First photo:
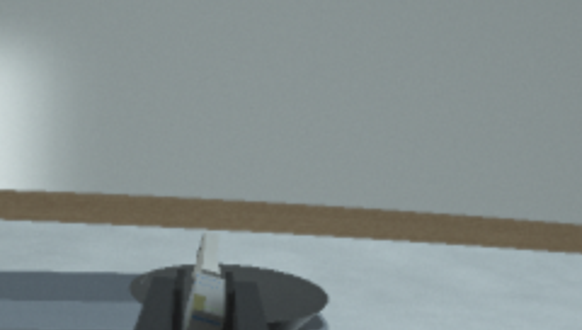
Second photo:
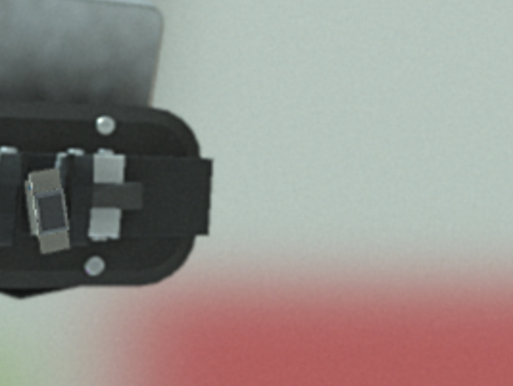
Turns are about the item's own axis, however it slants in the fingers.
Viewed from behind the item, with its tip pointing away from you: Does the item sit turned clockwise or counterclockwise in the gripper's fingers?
Clockwise
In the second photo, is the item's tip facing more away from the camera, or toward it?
Toward
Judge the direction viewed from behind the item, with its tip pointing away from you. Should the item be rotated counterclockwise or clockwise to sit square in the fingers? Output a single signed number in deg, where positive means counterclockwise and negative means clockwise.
13
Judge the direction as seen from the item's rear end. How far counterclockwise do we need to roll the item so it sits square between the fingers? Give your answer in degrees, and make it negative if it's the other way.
13
